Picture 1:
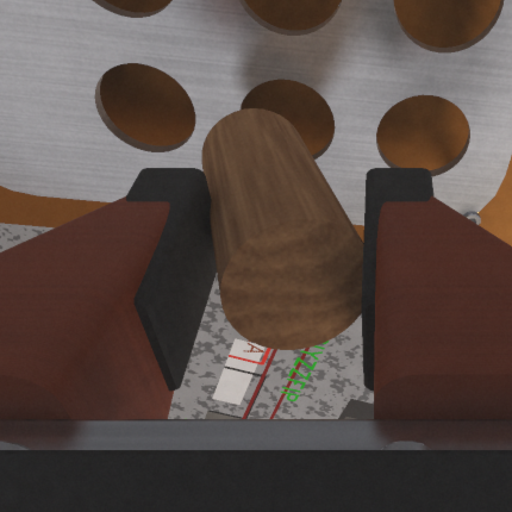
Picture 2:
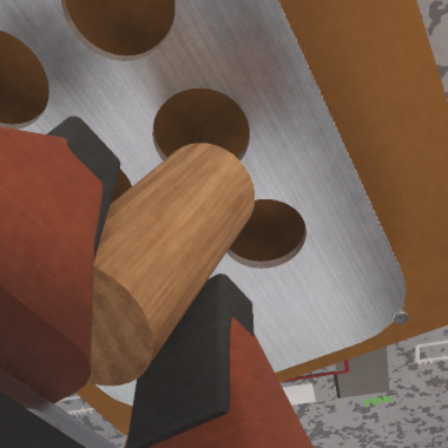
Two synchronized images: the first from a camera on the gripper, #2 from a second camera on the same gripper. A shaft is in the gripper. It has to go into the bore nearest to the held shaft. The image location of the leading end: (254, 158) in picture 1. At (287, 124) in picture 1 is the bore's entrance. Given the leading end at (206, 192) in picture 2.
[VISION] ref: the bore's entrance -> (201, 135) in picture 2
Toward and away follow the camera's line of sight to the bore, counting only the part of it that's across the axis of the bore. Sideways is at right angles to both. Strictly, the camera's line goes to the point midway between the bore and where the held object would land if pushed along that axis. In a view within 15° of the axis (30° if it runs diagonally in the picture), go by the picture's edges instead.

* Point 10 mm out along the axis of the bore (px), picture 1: (281, 147)
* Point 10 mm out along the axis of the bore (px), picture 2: (199, 157)
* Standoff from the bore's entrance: 0.017 m
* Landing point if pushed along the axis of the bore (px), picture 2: (208, 153)
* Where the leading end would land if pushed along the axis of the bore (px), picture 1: (266, 119)

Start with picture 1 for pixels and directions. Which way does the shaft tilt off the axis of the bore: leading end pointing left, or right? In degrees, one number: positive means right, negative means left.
-13

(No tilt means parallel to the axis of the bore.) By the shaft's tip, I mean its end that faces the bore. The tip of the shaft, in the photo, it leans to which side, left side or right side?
left

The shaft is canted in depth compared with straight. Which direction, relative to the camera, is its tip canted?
Away from the camera

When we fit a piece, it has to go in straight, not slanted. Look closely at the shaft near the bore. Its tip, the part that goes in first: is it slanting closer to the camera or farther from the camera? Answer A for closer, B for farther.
B

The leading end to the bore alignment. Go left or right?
Right

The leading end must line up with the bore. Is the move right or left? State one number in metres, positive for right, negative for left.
0.005
